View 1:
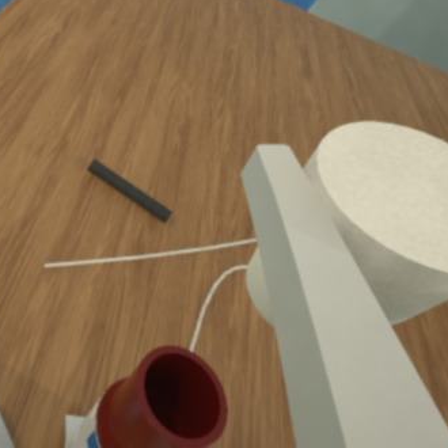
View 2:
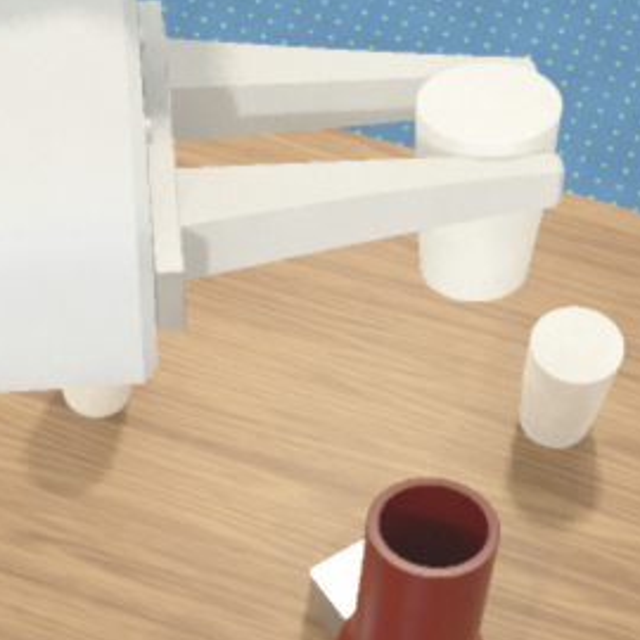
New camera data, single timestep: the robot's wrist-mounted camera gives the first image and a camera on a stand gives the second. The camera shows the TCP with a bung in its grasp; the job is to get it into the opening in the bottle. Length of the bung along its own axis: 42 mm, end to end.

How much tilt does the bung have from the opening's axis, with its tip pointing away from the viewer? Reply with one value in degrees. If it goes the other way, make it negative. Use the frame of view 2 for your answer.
-4
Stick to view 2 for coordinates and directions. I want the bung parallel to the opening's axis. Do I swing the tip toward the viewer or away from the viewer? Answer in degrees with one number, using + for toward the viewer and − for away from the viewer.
-4
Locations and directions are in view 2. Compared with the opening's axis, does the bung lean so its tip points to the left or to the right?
Right
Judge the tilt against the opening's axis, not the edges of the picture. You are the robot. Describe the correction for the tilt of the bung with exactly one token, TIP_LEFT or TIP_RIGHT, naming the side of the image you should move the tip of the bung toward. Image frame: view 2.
TIP_LEFT
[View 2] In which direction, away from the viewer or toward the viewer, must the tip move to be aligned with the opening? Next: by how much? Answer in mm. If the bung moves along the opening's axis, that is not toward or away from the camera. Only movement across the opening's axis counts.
1.4 mm toward
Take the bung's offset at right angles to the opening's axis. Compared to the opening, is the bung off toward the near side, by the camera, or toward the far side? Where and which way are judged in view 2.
Toward the far side, 1.4 mm.
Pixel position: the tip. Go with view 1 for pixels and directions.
[298, 292]
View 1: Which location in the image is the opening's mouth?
[181, 393]
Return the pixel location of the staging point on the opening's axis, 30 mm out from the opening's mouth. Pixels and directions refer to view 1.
[212, 366]
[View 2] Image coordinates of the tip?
[473, 268]
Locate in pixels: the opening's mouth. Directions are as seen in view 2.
[433, 526]
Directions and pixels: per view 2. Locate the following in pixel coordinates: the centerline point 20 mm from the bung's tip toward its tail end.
[480, 193]
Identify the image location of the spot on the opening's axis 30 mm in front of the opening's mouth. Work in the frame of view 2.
[448, 444]
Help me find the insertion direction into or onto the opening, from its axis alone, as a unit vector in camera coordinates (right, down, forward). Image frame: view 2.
[0.03, 0.59, 0.81]
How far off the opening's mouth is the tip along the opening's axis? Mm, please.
85.4 mm
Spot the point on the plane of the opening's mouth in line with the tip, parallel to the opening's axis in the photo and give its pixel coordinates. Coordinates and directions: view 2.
[429, 520]
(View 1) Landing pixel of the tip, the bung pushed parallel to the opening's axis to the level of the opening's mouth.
[177, 396]
